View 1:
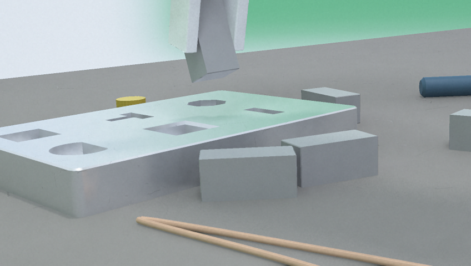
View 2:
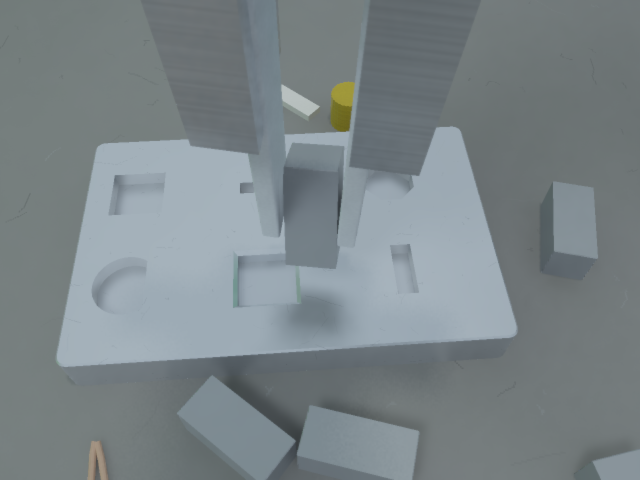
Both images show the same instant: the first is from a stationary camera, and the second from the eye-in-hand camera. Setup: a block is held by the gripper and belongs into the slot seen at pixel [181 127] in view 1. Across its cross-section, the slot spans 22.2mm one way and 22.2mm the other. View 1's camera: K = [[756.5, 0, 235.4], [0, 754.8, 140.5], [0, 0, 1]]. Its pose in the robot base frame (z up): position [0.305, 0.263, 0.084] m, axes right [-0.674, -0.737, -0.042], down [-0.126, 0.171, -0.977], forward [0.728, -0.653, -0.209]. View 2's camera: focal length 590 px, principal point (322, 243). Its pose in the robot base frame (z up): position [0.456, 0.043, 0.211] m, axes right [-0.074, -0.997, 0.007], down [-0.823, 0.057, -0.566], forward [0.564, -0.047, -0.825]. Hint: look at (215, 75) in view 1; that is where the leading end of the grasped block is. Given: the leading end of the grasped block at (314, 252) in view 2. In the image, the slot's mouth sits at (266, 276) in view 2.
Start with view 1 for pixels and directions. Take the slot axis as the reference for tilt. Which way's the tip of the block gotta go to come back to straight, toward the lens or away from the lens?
Away
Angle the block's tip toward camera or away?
away
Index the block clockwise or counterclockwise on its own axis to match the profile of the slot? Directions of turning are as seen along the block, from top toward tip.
Counterclockwise
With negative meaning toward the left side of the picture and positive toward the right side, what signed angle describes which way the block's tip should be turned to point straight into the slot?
-11°
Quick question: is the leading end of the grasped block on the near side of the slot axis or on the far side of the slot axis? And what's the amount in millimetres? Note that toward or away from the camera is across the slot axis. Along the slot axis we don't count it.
7.5 mm to the far side
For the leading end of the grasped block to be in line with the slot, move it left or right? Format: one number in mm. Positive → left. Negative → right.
17.1
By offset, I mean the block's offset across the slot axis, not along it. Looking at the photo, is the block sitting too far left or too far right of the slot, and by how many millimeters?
Too far right, 17.1 mm
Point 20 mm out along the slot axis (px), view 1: (178, 84)
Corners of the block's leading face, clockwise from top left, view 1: (192, 83), (207, 73), (239, 68), (223, 77)
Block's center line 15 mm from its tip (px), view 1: (207, 44)
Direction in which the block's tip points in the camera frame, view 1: [0.25, 0.97, -0.07]
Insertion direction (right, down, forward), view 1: [0.04, 0.98, 0.21]
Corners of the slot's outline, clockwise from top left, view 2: (237, 253), (294, 250), (297, 300), (236, 304)
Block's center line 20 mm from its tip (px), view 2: (314, 203)
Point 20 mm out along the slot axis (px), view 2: (262, 247)
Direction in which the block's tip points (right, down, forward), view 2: [-0.01, 0.81, 0.59]
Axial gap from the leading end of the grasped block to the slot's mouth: 22.1 mm
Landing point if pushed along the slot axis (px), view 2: (314, 284)
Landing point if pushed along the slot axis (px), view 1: (217, 122)
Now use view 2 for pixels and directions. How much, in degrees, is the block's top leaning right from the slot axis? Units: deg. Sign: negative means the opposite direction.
2
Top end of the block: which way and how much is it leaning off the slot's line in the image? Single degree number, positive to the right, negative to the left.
2°
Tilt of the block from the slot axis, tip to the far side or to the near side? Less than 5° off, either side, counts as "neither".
Near side
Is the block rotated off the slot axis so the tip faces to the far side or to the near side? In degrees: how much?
20° to the near side
